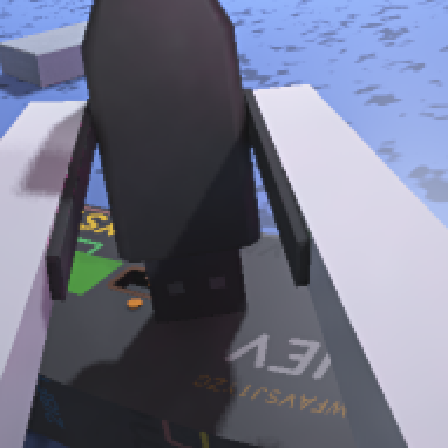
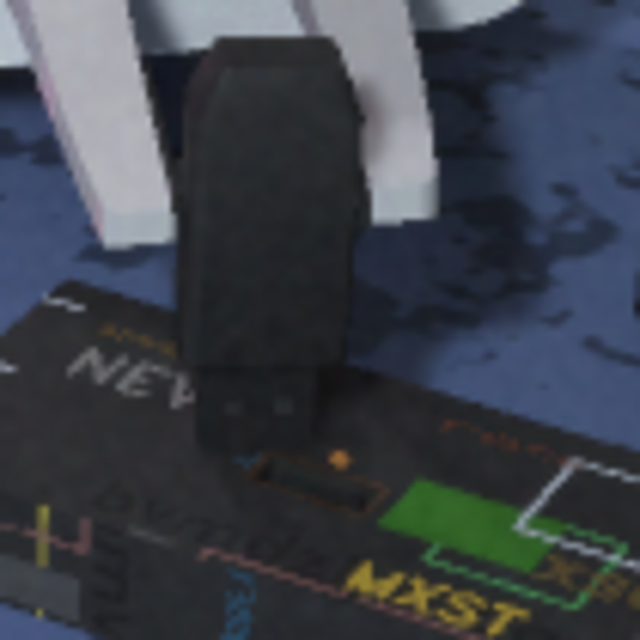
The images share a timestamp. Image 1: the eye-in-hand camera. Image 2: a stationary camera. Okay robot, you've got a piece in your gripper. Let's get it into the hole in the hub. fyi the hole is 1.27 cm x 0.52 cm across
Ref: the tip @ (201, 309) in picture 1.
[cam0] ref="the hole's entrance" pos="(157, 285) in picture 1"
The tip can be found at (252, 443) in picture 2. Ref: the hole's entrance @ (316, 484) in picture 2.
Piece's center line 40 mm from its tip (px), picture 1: (157, 34)
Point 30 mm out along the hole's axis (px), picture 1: (125, 100)
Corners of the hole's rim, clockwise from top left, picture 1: (111, 285), (132, 268), (205, 284), (185, 303)
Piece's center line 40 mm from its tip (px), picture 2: (274, 106)
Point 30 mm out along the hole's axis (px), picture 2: (335, 231)
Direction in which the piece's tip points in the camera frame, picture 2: [-0.06, 0.91, 0.42]
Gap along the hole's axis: 0 mm
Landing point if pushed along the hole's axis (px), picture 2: (252, 444)
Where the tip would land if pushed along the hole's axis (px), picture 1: (201, 310)
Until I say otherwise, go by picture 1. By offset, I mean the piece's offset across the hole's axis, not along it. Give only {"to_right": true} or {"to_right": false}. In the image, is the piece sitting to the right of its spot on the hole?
{"to_right": true}
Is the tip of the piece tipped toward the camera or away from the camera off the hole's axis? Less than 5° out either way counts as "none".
none
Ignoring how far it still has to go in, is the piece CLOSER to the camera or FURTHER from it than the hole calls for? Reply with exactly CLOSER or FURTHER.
CLOSER
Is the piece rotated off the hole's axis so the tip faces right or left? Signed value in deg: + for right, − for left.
0
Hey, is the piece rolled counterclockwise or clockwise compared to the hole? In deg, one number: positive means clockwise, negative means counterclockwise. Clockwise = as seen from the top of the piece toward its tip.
-34
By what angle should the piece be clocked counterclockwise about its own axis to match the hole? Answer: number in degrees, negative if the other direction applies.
-34
